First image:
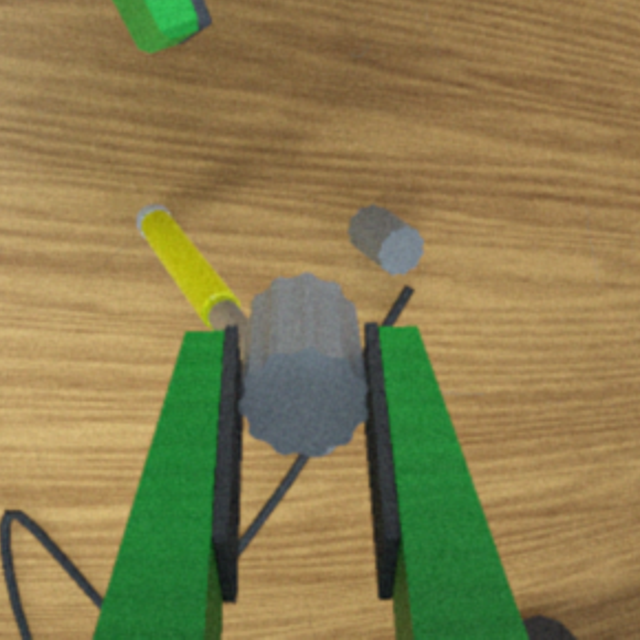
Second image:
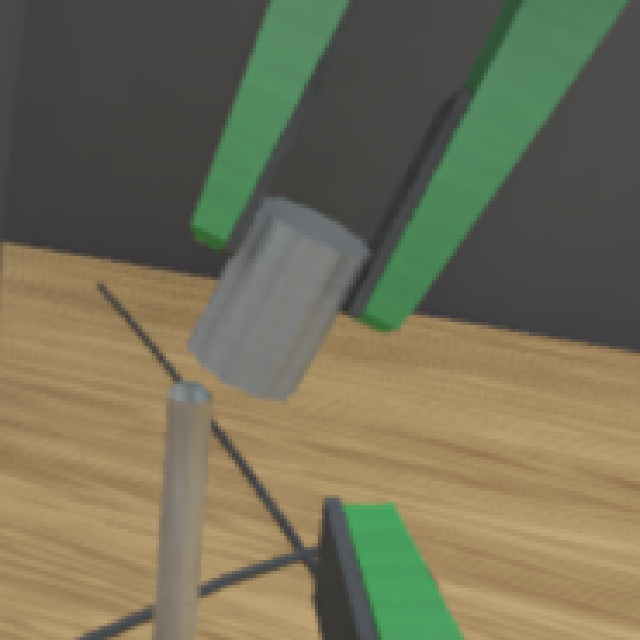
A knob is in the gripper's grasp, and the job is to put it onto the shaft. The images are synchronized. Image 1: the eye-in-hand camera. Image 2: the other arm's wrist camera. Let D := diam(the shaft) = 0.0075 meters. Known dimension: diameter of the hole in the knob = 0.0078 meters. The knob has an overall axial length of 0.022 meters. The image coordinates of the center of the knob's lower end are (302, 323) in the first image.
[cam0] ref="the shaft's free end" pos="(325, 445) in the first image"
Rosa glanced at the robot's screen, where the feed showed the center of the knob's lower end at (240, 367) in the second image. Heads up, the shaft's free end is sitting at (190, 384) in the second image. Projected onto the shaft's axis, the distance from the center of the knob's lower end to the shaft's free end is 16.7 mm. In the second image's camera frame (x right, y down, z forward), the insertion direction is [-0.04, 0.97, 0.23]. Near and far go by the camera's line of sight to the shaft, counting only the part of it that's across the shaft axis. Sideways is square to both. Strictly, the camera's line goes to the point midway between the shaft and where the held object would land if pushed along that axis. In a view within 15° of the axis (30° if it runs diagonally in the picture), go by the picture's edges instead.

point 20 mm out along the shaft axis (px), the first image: (377, 509)
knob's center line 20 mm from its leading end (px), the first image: (303, 397)
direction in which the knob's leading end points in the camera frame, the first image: [-0.01, -0.23, 0.97]
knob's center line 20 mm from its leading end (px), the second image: (309, 237)
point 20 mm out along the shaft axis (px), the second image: (198, 268)
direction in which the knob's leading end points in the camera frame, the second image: [-0.41, 0.86, 0.30]
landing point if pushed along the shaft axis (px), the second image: (231, 483)
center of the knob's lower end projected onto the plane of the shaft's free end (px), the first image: (260, 278)
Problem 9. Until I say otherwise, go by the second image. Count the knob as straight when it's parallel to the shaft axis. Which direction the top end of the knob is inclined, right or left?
It is inclined to the right.
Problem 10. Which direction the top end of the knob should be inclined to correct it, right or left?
It should be inclined to the left.
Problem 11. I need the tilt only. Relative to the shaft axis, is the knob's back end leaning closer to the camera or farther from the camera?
closer
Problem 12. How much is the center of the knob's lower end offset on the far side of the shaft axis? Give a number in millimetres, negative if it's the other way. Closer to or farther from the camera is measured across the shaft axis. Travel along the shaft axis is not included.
-35.9
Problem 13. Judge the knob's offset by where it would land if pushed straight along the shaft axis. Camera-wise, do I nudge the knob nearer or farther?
farther
